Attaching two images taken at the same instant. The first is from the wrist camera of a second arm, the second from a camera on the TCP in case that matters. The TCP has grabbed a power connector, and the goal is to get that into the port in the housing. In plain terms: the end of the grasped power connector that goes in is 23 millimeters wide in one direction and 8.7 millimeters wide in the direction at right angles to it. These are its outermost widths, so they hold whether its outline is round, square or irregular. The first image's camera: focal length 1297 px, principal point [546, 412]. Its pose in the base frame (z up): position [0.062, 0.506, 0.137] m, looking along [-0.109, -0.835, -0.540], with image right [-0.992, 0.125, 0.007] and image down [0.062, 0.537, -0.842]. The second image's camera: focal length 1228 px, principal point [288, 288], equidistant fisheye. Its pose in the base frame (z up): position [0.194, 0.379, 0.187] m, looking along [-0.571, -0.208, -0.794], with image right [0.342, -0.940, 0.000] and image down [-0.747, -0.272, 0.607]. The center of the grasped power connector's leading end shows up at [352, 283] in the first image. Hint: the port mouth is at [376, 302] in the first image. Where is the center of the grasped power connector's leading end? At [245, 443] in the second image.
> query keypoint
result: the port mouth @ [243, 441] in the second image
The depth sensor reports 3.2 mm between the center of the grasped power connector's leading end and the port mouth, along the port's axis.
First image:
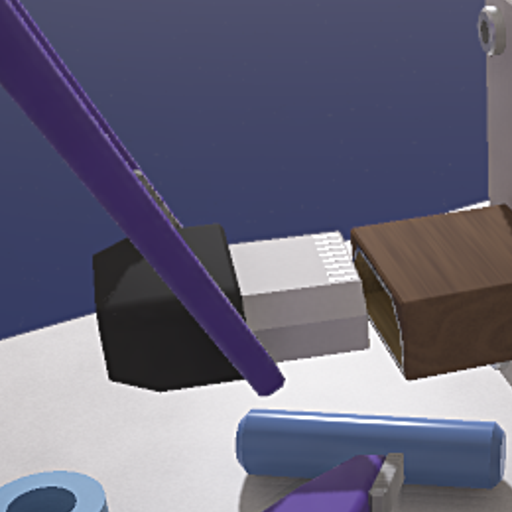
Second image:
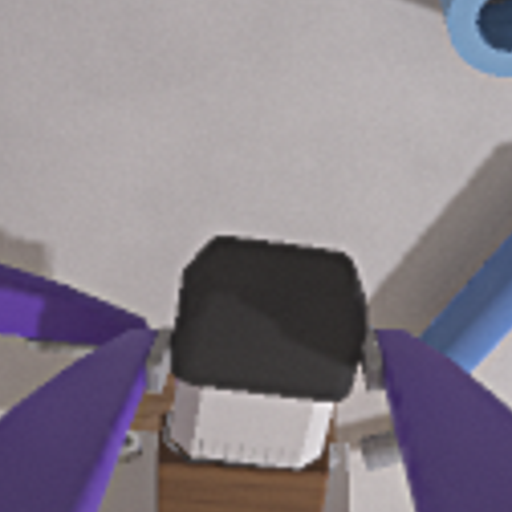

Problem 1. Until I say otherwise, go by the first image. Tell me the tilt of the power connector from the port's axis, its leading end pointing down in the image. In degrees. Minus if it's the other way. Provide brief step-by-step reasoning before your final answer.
Leading end at [352, 283]
30 mm back along its center line: [131, 312]
If it were straight, that would be at [133, 321]
The difference has a component of 9.1 px up in the image
At about 7.53 px/mm, that's 9.1 / 7.53 = 1.2 mm
Its back end leans asin(1.2 / 30) = 2° that way, so its leading end points down in the image
So: 2
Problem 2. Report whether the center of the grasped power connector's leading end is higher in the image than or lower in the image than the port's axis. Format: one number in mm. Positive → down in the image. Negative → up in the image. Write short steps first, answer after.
Leading end at [352, 283], port at [376, 302]
Gap along the axis ≈ 3.2 mm
Pushed straight in, it lands at [374, 279]
Its miss has a component of 23.3 px up in the image
Scale that way ≈ 7.08 px/mm
Offset = 23.3 / 7.08 = 3.3 mm
So: -3.3
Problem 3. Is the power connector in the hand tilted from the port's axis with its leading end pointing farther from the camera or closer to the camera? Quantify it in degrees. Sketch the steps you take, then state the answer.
If it were straight, the power connector would be seen about 78° from end-on
It's seen about 82° from end-on
Its back end leans 82 - 78 = 4° farther from the camera, so its leading end points closer to the camera
So: closer, 4°
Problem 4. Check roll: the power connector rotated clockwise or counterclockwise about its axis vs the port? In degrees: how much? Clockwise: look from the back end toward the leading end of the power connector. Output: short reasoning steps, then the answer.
Across its leading end, its midline runs from [350, 254] to [354, 310]
Matched to the port, that would run from [350, 254] to [354, 310]
So it's rolled about 0°
So: 0°
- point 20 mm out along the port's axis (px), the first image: [236, 327]
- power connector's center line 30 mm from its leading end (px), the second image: [276, 288]
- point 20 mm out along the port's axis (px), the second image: [251, 343]
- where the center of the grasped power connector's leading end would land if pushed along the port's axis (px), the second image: [244, 458]
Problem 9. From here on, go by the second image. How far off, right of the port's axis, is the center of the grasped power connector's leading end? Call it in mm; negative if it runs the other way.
0.3
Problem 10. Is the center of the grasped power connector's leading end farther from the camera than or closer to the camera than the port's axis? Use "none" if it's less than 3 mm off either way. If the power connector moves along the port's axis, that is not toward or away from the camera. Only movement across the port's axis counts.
closer
